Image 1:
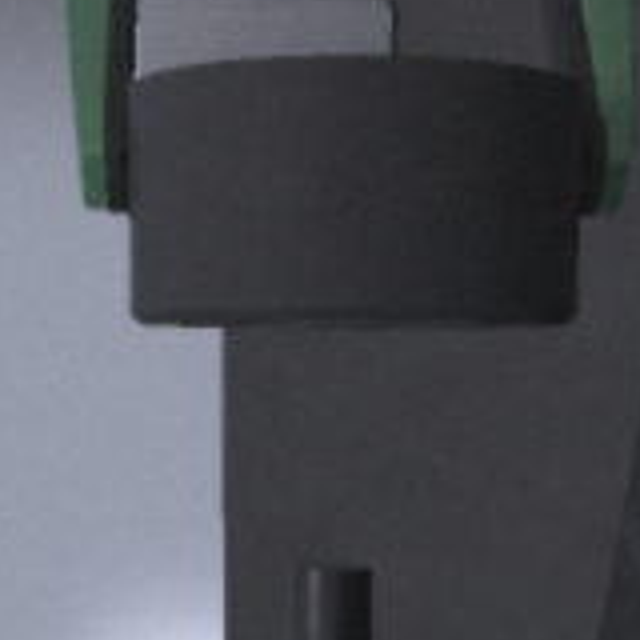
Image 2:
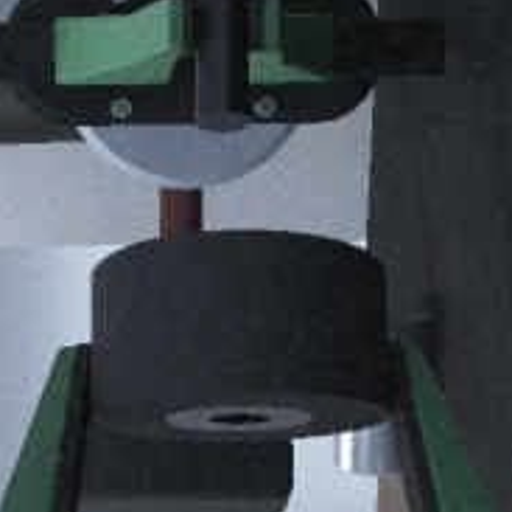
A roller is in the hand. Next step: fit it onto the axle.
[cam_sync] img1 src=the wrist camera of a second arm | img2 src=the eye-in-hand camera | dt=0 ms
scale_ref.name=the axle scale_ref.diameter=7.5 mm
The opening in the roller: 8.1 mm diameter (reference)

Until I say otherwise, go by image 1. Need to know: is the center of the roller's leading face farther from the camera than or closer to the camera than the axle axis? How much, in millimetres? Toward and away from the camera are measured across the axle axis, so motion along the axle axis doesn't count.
0 mm
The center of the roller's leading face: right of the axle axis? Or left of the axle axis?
right
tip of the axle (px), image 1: (330, 566)
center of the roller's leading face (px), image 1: (352, 325)
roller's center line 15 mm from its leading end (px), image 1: (354, 150)
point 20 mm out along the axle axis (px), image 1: (332, 341)
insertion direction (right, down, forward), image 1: [0.00, 0.99, 0.16]
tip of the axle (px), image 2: (222, 122)
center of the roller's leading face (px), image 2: (237, 272)
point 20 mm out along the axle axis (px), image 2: (224, 262)
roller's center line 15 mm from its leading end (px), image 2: (238, 382)
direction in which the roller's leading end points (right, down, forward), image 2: [0.00, -0.98, 0.21]
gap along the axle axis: 21 mm
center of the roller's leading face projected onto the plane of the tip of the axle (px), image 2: (235, 122)
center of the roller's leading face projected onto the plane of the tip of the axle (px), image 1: (350, 565)
